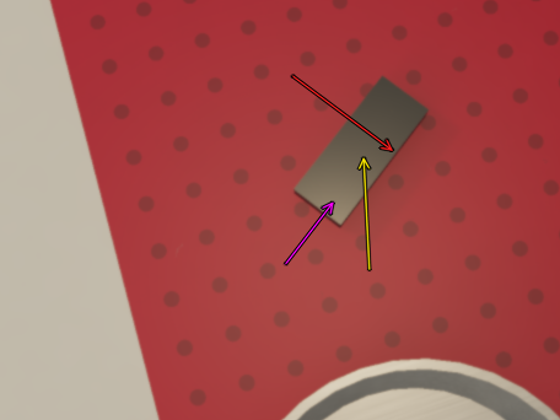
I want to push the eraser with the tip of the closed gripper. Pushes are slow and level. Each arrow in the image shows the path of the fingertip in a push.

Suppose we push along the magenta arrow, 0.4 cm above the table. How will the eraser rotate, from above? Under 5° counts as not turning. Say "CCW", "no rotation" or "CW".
no rotation
